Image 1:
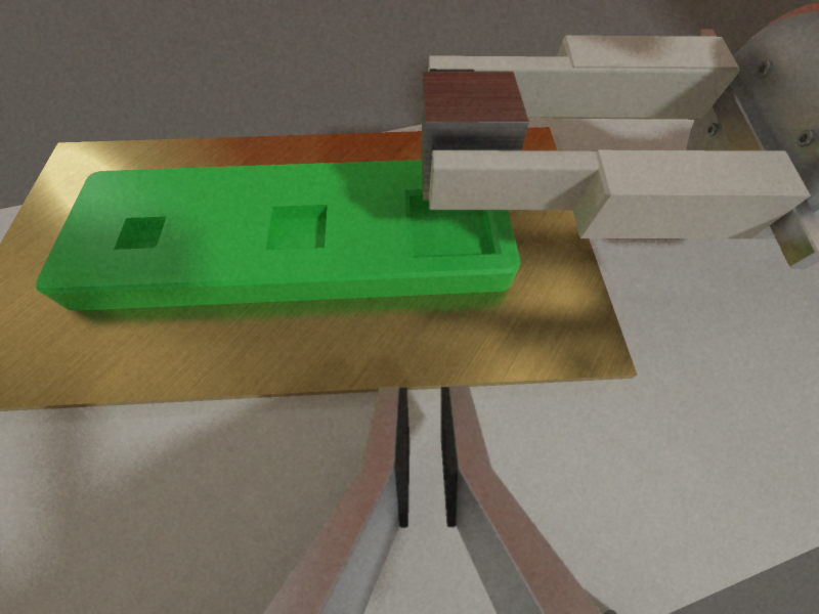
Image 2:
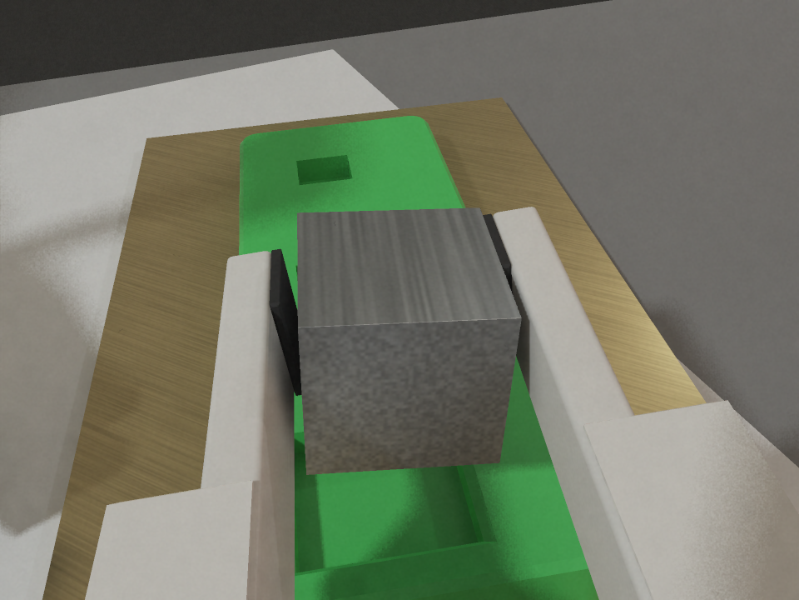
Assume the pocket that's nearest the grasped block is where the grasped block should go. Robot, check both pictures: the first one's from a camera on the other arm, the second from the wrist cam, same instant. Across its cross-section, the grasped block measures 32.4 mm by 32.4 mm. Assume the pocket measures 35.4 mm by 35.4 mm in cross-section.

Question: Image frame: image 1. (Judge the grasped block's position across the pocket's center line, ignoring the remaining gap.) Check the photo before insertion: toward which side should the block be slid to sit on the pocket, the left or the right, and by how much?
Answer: The left, 2 mm

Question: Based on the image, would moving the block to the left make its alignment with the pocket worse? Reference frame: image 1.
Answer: No

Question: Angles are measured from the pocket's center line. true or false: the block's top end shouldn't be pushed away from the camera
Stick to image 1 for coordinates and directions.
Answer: true

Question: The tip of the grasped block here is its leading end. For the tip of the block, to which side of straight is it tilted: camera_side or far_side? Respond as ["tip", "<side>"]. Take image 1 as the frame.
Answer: ["tip", "camera_side"]

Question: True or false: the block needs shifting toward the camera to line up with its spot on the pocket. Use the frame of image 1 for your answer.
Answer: True

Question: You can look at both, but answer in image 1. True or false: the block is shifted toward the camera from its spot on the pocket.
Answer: False

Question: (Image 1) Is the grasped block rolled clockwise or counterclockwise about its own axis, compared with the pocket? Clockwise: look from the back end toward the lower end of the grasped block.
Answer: Clockwise

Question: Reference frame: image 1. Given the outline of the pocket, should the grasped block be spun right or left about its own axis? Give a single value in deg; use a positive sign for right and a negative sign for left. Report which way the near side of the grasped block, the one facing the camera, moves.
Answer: 3

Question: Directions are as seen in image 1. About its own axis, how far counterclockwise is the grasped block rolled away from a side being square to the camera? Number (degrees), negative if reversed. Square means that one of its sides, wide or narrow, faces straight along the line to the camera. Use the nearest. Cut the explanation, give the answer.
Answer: 9
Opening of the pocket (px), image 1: (450, 220)
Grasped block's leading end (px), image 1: (462, 172)
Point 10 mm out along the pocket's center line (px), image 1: (453, 204)
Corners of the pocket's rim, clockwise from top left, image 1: (409, 192), (484, 190), (496, 250), (413, 253)
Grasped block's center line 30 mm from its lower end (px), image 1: (472, 97)
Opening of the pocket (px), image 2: (377, 477)
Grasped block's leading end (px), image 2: (394, 401)
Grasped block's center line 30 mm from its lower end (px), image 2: (399, 264)
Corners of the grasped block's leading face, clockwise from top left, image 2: (304, 349), (466, 341), (499, 463), (306, 475)
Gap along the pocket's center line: 23 mm
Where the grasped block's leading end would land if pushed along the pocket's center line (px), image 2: (401, 484)
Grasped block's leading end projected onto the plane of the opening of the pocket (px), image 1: (456, 212)
